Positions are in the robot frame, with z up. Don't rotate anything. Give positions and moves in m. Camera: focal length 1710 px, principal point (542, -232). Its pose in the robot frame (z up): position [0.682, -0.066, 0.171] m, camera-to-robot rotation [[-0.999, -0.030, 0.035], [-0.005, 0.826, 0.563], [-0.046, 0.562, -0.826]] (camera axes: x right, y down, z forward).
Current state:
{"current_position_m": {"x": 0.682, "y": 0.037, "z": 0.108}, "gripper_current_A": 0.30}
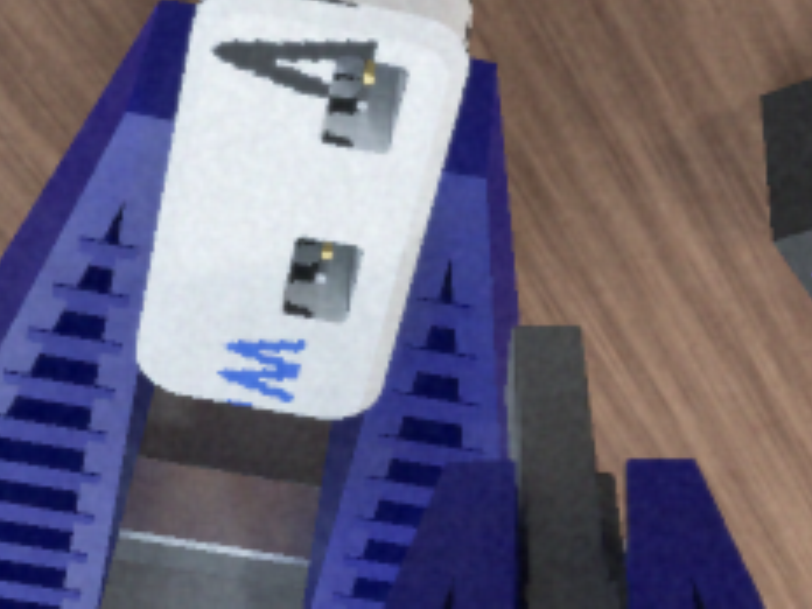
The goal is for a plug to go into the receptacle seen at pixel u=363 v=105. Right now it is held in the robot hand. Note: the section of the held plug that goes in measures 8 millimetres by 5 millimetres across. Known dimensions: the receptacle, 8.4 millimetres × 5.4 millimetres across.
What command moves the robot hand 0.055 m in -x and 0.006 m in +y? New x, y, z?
{"x": 0.627, "y": 0.043, "z": 0.108}

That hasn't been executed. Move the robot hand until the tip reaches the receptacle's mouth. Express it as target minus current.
{"x": 0.014, "y": -0.012, "z": -0.013}
